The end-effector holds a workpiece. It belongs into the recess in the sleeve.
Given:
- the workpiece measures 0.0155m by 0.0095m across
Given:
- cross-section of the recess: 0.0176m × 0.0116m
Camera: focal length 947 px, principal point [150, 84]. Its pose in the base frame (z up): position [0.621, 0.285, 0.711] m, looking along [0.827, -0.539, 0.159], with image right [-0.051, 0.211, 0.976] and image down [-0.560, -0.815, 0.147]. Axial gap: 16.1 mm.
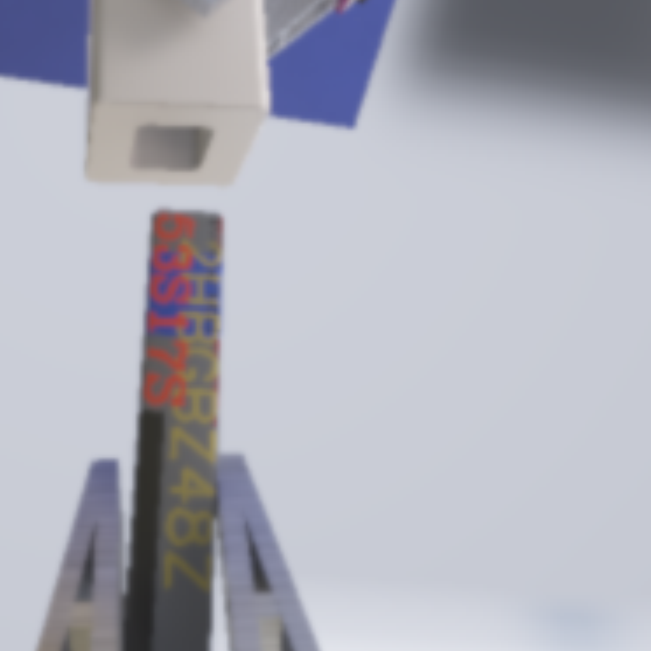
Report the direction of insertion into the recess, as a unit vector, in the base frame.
[0.87, 0.48, -0.06]
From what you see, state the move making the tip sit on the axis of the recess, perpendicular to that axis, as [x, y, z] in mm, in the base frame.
[5.4, -9.8, 0.4]
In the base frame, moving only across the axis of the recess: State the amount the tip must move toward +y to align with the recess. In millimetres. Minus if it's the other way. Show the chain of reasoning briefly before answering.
Move to the right ≈ -2.3 mm, along [-0.06, 0.24, 0.97]
Move further from the camera ≈ 10.9 mm, along [0.48, -0.84, 0.24]
y: -2.3 × 0.24 + 10.9 × -0.84 = -9.7 mm
=> -9.7
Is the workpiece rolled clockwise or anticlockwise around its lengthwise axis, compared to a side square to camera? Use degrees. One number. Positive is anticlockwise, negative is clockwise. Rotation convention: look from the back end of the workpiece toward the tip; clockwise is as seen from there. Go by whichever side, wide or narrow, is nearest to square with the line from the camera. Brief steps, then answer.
Across its tip, its midline runs from [159, 226] to [215, 229]
Square to the camera, that would run from [159, 226] to [215, 229]
So it's rolled about 0°
=> 0
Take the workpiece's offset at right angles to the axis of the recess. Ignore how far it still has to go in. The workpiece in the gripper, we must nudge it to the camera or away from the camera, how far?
Away from the camera, 10.9 mm.
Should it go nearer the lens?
No
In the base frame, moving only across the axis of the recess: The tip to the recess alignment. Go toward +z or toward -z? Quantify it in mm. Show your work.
Move to the right ≈ -2.3 mm, along [-0.06, 0.24, 0.97]
Move further from the camera ≈ 10.9 mm, along [0.48, -0.84, 0.24]
z: -2.3 × 0.97 + 10.9 × 0.24 = 0.4 mm
=> 0.4 mm +z
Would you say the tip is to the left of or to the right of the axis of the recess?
right
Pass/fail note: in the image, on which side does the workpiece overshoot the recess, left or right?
Right
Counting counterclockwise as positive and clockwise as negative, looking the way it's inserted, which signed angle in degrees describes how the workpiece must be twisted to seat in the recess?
-7°
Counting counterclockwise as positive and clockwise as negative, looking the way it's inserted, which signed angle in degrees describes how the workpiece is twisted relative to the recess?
7°
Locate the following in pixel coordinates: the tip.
[187, 227]
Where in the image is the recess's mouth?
[169, 149]
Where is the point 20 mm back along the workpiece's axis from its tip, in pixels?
[180, 380]
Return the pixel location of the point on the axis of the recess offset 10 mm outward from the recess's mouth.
[170, 211]
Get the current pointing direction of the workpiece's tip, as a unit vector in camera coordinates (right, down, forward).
[0.06, -0.88, 0.47]
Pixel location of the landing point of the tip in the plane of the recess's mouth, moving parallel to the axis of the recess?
[184, 119]
